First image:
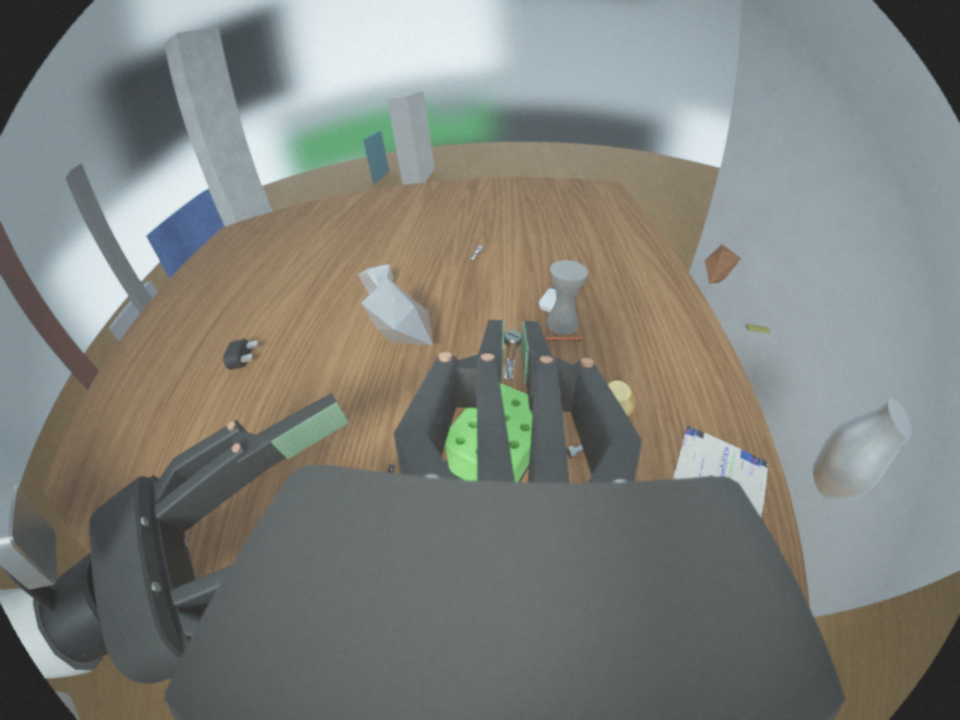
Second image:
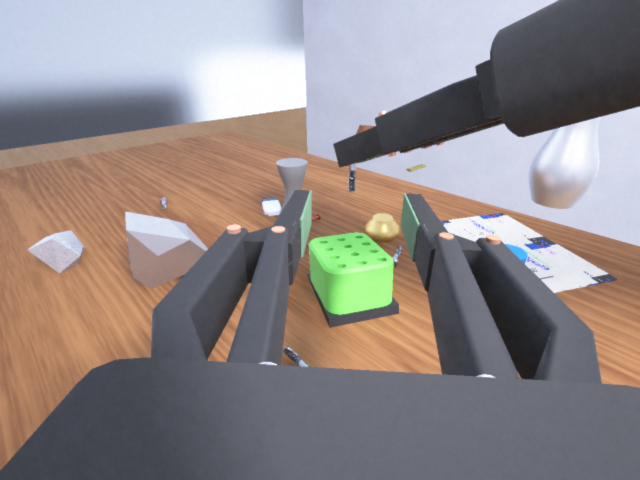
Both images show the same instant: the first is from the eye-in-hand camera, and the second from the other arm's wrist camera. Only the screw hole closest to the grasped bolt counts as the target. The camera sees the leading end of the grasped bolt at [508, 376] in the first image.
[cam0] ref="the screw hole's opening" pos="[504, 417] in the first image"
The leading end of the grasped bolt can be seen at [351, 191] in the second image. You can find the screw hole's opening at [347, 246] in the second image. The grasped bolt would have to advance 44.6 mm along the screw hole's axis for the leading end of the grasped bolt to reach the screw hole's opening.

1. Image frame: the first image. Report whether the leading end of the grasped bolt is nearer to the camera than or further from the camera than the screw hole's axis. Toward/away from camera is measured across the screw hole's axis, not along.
nearer

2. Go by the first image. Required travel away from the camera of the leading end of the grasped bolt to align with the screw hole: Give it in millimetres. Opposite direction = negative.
5

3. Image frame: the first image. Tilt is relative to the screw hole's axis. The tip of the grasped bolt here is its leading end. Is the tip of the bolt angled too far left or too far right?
Too far left

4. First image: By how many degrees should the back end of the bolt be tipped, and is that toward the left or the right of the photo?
2°, toward the left.

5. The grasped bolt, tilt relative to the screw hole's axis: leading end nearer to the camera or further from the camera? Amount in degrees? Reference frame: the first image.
0 deg
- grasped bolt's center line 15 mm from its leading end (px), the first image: [510, 356]
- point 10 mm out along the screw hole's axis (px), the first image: [505, 408]
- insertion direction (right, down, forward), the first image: [0.01, 0.71, 0.70]
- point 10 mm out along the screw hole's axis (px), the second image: [347, 234]
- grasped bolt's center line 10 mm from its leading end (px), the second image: [352, 177]
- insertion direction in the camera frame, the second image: [0.04, 0.92, 0.39]
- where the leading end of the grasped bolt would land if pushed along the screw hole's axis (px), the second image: [352, 247]
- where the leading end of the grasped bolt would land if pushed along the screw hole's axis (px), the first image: [504, 423]
